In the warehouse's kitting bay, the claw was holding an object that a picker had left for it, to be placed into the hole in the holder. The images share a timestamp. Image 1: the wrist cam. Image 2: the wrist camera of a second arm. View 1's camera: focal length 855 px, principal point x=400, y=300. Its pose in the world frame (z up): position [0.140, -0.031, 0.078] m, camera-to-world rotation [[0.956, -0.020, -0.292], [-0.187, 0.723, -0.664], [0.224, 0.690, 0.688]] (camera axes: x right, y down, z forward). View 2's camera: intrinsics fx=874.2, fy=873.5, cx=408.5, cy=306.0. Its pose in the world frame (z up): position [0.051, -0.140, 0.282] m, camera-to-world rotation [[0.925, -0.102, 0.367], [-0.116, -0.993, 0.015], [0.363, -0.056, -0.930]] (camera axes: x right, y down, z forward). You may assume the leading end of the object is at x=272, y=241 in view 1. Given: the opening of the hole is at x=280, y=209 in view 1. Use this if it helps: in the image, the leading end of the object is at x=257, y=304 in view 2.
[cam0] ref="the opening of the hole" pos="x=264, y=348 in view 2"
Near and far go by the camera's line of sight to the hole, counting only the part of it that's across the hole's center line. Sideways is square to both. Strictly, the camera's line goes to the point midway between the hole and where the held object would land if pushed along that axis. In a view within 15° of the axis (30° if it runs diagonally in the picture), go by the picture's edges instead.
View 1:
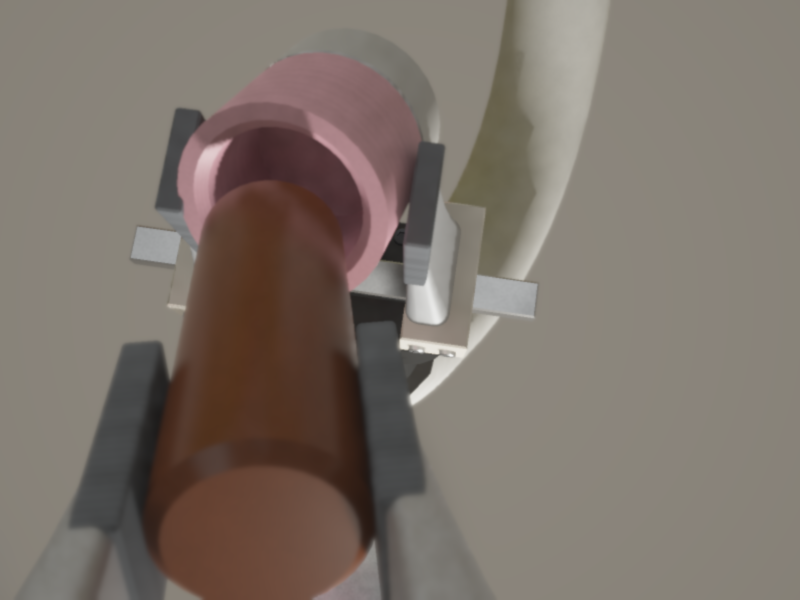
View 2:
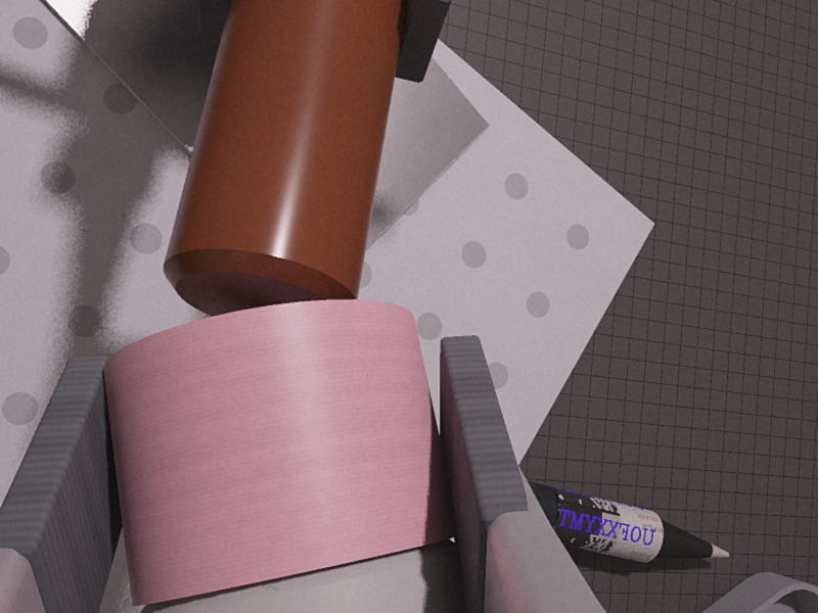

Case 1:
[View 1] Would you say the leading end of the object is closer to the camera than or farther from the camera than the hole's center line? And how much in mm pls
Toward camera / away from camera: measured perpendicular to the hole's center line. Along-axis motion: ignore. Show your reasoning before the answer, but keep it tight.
View 1: leading end at x=272, y=241, hole at x=280, y=209
View 2: leading end at x=257, y=304, hole at x=264, y=348
Let g be the gap along the axis, d the offset away from view 1's camera, and s the offset to the right in view 1
s ≈ 2.3 mm
In view 1 it looks 5.4 mm out along the axis: 0.57 g + 0.82 d - 0.01 s = 5.4
In view 2 it looks 5.7 mm out along the axis: 0.97 g + 0.19 d + 0.13 s = 5.7
Solving: g = 4.9 mm, d = 3.2 mm
Final answer: 3.2 mm farther

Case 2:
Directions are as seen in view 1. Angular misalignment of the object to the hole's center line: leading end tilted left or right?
Left

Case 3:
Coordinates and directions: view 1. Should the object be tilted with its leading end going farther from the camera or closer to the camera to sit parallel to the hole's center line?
Closer
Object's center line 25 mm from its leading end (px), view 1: x=269, y=313
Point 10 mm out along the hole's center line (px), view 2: x=252, y=277
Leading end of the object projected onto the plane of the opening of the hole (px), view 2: x=264, y=341
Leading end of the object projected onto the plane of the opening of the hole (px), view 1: x=282, y=228
